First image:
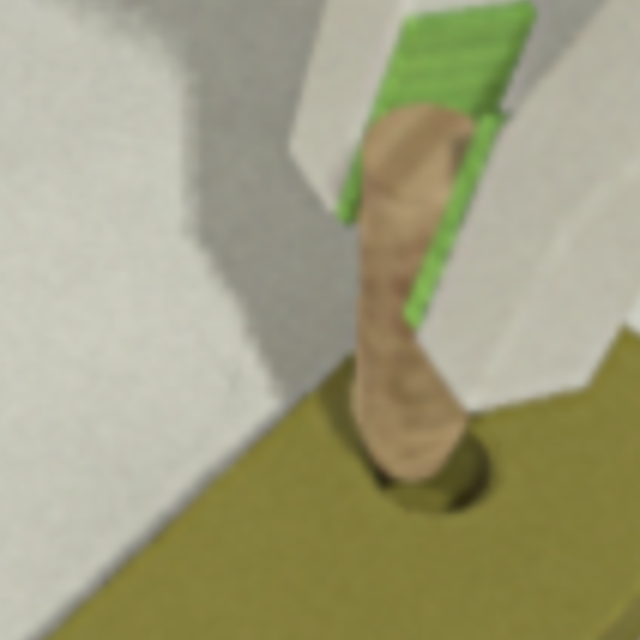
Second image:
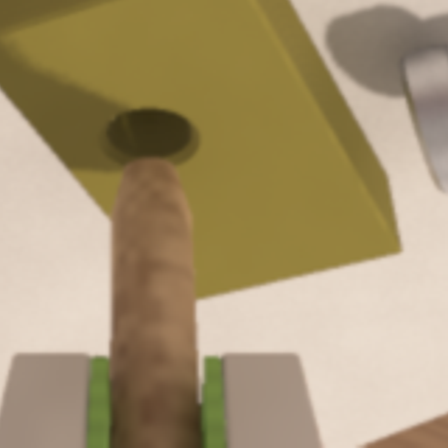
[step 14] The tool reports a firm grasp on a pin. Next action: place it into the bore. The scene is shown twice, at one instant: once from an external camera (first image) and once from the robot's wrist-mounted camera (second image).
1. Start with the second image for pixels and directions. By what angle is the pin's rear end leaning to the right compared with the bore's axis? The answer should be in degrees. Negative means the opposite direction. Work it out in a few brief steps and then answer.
Tip at (149, 171)
20 mm back along its center line: (154, 374)
If it were straight, that would be at (149, 364)
The difference has a component of 5.6 px to the right
At about 10.87 px/mm, that's 5.6 / 10.87 = 0.5 mm
Its rear end leans asin(0.5 / 20) = 1° that way, so its tip points to the left
So: 1
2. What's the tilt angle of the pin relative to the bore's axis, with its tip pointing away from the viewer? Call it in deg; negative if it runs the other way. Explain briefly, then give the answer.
Tip at (149, 171)
20 mm back along its center line: (154, 374)
If it were straight, that would be at (149, 364)
The difference has a component of 11.2 px away from the viewer
At about 5.33 px/mm, that's 11.2 / 5.33 = 2.1 mm
Its rear end leans asin(2.1 / 20) = 6° that way, so its tip points toward the viewer
So: -6
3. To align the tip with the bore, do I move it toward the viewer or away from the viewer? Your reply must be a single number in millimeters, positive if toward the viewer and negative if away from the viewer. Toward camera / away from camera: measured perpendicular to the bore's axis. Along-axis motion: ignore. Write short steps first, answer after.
The second image: tip at (149, 171), bore at (149, 140)
The first image: tip at (408, 447), bore at (432, 456)
Let g be the gap along the axis, d the offset away from the second image's camera, and s the offset to the right in the second image
s ≈ 0.0 mm
In the second image it looks 3.1 mm out along the axis: 0.81 g + 0.58 d = 3.1
In the first image it looks 0.3 mm out along the axis: 0.63 g - 0.47 d - 0.62 s = 0.3
Solving: g = 2.2 mm, d = 2.3 mm
So: 2.3
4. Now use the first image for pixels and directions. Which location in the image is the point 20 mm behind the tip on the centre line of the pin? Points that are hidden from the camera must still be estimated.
(418, 279)
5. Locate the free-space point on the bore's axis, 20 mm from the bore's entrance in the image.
(466, 276)
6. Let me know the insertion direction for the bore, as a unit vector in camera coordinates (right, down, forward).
[-0.06, 0.75, 0.66]
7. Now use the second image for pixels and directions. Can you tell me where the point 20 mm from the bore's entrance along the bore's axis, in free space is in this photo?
(148, 327)
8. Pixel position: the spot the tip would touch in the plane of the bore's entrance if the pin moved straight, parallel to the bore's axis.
(149, 153)
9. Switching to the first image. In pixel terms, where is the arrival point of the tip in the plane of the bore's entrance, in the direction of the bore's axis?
(405, 466)
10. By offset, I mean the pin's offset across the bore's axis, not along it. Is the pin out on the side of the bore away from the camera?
No
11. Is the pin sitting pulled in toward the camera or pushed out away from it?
Pulled in toward the camera, 1.4 mm.
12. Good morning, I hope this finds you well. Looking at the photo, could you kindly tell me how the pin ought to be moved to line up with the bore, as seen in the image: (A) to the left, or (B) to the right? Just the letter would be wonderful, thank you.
B
